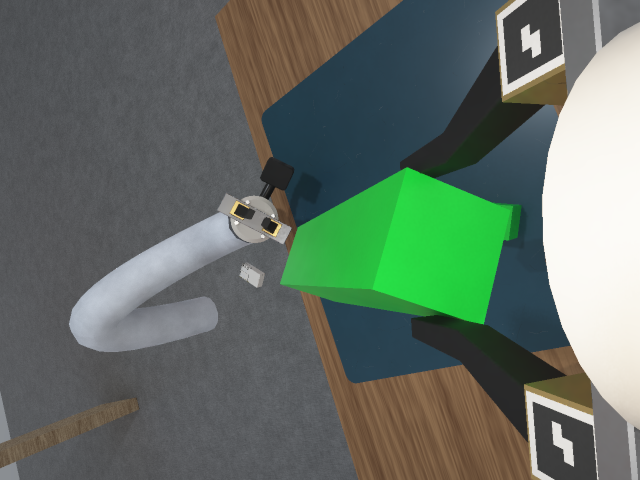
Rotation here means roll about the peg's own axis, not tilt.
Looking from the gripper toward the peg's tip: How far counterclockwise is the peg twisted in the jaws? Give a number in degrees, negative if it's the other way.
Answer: -22
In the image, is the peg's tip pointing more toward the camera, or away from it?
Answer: away
